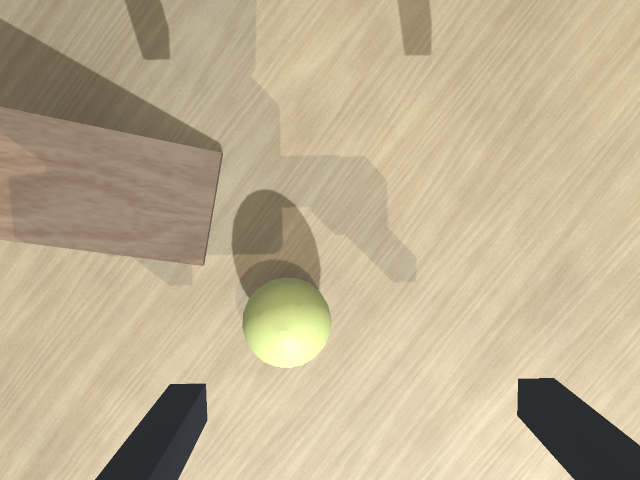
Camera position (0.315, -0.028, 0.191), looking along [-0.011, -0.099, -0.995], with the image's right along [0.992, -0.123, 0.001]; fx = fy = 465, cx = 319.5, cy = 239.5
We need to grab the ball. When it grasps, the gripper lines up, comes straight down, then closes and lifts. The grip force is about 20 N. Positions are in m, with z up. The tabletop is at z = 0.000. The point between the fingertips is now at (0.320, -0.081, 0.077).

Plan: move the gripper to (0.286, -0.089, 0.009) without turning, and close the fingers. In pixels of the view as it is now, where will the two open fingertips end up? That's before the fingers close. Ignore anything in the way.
(167, 355) and (363, 352)

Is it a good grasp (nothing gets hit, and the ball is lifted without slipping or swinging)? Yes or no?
No

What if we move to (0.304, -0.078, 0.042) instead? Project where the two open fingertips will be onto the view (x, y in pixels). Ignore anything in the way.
(184, 350) and (424, 347)

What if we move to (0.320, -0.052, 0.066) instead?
(201, 281) and (490, 277)
